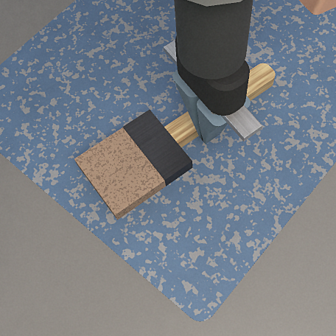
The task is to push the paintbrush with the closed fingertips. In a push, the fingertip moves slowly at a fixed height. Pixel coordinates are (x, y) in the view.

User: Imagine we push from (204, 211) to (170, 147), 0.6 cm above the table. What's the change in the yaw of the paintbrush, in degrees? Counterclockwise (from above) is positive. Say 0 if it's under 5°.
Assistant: 0
